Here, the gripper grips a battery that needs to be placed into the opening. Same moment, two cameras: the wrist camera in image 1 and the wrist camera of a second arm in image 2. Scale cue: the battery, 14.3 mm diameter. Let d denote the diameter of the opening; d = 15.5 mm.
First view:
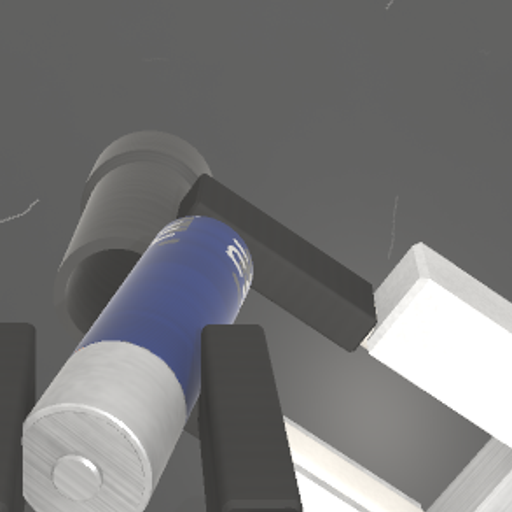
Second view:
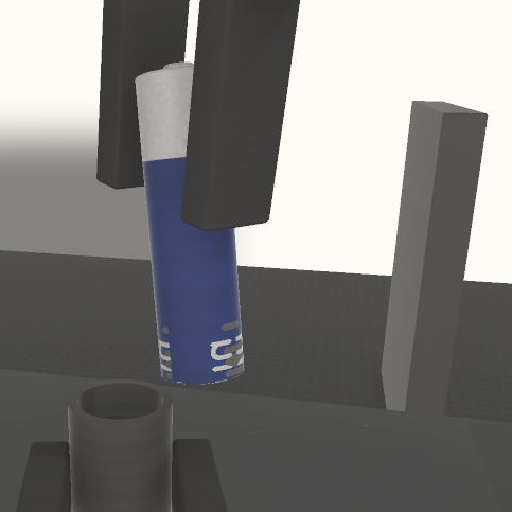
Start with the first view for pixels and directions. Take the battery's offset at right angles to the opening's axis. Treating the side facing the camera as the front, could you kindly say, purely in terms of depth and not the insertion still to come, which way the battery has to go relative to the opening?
Toward the back

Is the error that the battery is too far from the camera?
No

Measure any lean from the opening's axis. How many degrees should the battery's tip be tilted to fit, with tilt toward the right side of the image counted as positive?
-9°

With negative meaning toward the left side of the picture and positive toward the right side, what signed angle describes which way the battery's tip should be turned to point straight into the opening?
-9°

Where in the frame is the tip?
[201, 264]

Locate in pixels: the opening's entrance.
[119, 299]

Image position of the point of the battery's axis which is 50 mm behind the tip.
[79, 472]

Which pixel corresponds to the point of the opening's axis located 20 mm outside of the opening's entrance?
[97, 369]

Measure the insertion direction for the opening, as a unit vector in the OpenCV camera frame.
[0.06, -0.29, 0.95]

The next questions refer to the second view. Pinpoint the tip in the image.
[202, 373]

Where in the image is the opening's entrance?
[120, 400]

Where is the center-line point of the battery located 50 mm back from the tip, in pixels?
[179, 72]

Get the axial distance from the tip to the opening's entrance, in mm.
7 mm

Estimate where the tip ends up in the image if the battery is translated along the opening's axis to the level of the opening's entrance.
[201, 411]

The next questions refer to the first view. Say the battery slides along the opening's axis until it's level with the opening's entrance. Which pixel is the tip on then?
[205, 243]
